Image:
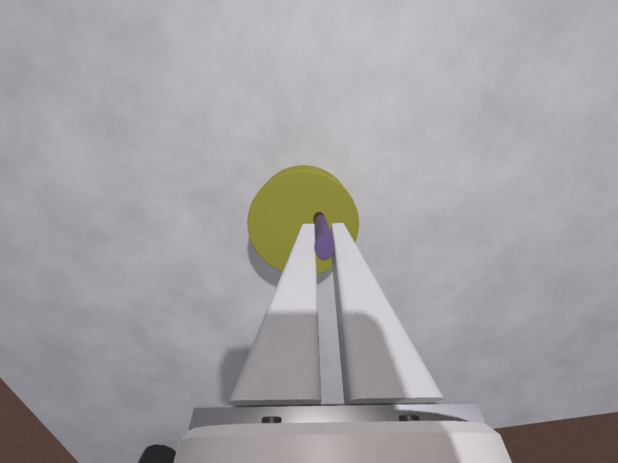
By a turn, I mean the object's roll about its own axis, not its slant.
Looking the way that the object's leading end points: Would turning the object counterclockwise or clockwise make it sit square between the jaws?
counterclockwise

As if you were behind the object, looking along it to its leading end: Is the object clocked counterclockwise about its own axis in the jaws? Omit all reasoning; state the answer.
no
